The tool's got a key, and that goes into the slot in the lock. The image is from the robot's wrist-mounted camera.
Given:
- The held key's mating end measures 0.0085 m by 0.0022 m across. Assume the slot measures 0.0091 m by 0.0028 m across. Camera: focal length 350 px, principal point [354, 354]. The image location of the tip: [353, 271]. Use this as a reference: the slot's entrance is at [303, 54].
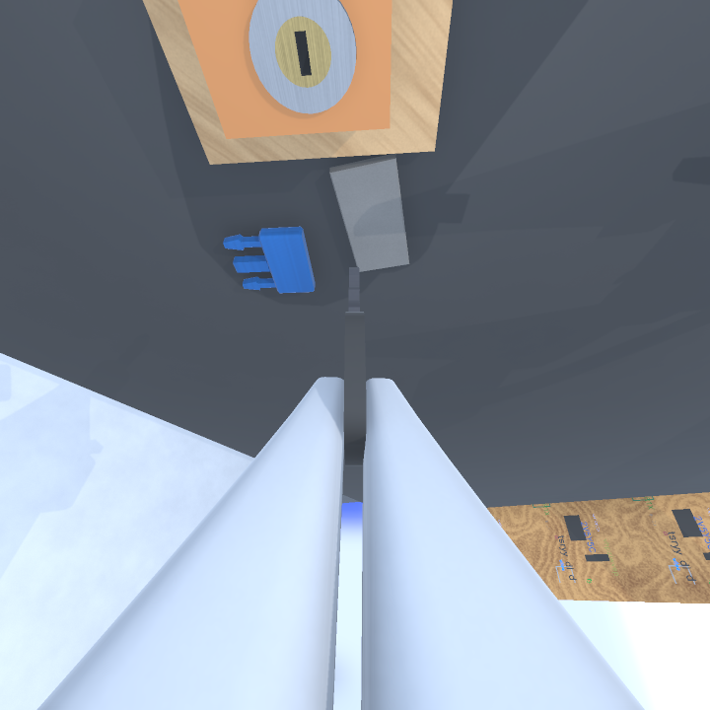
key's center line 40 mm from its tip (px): [354, 443]
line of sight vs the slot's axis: 17°
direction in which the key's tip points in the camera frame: [0.00, -0.86, 0.51]
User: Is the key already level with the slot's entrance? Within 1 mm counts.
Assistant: no
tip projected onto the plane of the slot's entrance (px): [356, 149]
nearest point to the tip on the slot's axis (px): [273, 167]
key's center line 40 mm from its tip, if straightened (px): [350, 440]
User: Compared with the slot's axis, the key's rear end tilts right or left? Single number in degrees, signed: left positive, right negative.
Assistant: -1
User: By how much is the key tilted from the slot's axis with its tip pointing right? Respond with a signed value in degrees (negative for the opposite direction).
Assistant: -1
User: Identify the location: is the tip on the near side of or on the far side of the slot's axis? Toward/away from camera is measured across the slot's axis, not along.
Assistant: far side
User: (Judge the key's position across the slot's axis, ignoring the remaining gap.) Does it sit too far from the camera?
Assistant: Yes.
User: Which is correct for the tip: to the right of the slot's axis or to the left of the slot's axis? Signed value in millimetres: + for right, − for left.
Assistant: 17.9
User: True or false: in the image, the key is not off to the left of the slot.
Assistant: True
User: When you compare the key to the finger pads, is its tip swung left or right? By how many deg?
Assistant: left, 1°
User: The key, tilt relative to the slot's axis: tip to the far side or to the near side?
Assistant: near side
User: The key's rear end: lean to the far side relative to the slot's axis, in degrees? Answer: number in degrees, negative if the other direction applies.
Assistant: 2
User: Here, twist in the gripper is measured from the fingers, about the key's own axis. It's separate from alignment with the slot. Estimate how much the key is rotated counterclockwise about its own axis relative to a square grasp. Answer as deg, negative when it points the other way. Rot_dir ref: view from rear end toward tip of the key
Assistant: 0
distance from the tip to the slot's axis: 27.4 mm
